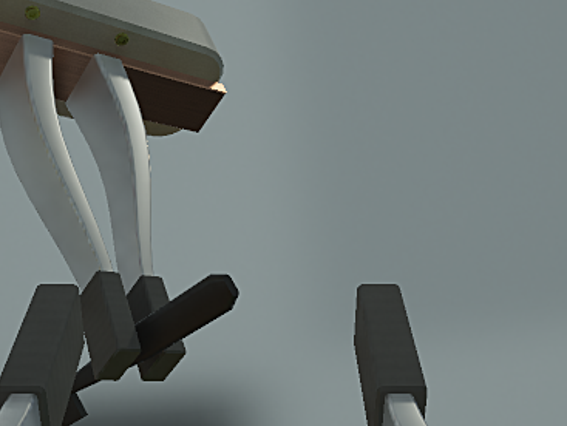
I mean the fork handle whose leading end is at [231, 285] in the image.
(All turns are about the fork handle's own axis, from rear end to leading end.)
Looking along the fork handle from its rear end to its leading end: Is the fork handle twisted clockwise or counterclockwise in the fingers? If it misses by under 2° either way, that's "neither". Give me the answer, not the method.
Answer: Clockwise
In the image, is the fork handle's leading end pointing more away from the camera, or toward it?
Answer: Toward
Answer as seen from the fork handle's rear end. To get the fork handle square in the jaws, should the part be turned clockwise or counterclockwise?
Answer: Counterclockwise
